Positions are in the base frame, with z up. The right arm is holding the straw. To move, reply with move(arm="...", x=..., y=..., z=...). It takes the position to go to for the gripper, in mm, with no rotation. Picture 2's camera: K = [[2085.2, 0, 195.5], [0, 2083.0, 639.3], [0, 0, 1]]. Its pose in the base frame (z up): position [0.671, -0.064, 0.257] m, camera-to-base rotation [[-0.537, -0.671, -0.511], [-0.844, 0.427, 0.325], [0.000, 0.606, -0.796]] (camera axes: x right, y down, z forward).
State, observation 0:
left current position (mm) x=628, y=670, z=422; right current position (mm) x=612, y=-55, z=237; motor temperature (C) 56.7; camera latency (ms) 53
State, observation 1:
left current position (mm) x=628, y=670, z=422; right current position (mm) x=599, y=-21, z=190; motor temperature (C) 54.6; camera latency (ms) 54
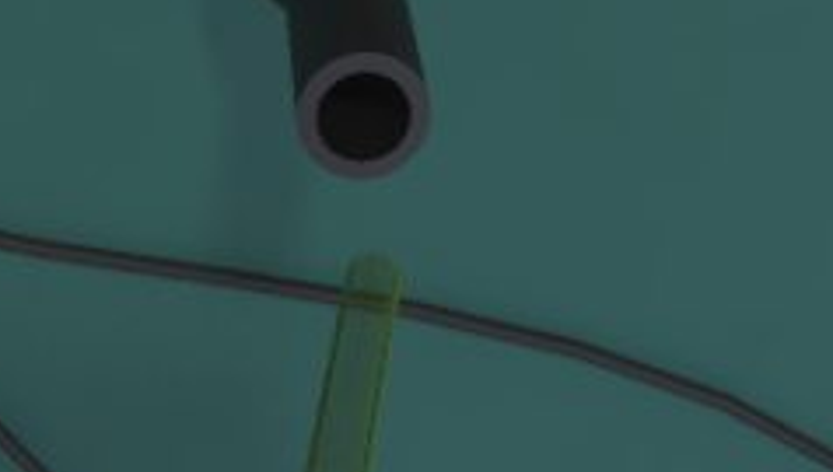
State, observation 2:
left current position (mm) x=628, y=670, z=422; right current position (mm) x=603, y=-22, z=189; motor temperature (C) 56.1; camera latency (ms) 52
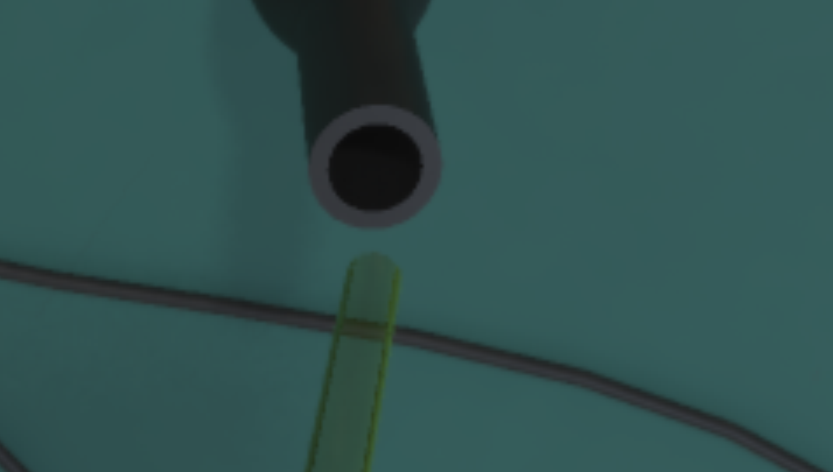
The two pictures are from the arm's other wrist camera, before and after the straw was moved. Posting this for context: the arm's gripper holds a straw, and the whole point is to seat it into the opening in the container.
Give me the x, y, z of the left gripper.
x=628, y=670, z=422
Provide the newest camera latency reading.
52 ms
